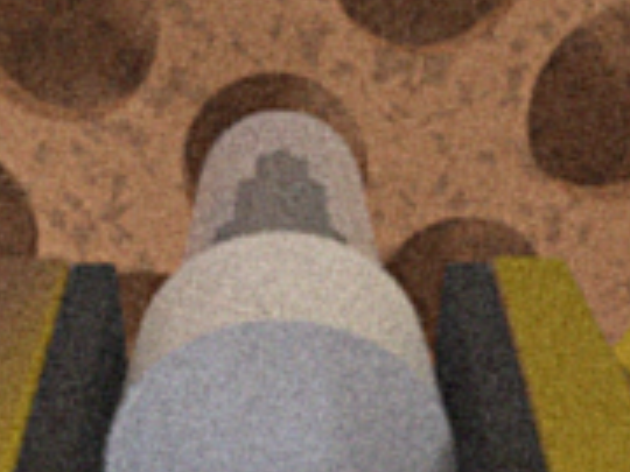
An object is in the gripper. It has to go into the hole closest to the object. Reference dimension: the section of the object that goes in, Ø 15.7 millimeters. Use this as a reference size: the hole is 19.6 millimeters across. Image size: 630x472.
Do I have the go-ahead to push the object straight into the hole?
Yes. It's lined up and straight, so guide it straight in.
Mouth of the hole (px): (274, 171)
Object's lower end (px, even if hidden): (280, 191)
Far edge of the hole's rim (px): (271, 260)
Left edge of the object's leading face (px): (208, 189)
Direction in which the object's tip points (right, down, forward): [0.00, -0.55, 0.83]
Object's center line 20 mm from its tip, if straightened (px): (279, 267)
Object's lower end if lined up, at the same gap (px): (273, 195)
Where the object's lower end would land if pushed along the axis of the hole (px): (281, 167)
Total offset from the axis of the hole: 0.8 mm
